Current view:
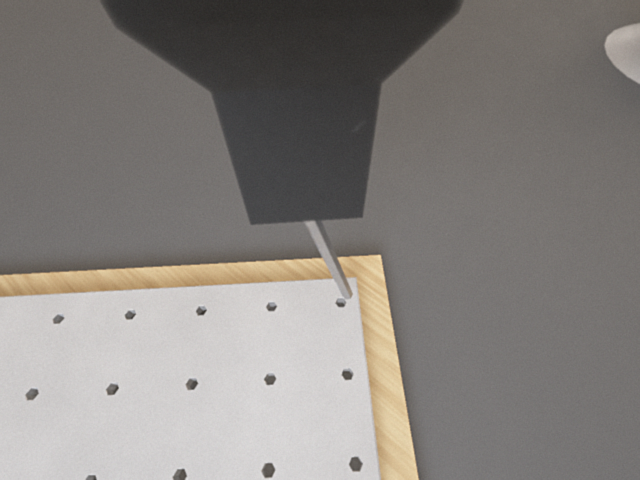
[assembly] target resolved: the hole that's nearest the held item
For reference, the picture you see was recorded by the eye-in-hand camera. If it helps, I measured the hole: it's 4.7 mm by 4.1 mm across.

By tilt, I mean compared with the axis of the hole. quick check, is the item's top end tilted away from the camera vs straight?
no
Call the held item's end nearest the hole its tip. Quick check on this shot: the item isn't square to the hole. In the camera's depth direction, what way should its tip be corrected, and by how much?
Toward the camera, 4°
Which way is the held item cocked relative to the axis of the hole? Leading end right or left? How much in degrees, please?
right, 12°
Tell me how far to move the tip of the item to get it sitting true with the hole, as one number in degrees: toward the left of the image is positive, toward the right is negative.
12°
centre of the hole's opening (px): (341, 302)
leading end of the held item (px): (347, 294)
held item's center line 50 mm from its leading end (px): (317, 232)
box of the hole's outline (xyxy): [335, 297, 346, 307]
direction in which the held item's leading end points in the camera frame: [0.23, 0.48, 0.85]
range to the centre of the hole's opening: 14.4 cm
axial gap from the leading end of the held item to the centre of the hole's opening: 7.9 mm
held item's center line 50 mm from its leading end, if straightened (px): (359, 224)
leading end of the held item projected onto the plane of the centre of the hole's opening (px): (346, 302)
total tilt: 13°
